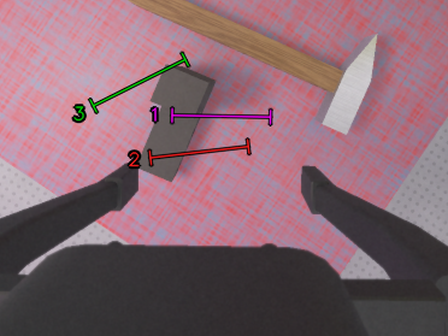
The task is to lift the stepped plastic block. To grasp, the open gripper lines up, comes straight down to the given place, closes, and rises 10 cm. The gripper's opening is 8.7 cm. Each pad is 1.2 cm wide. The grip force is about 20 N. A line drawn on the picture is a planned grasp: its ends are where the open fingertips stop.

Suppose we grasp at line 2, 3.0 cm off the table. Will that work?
No
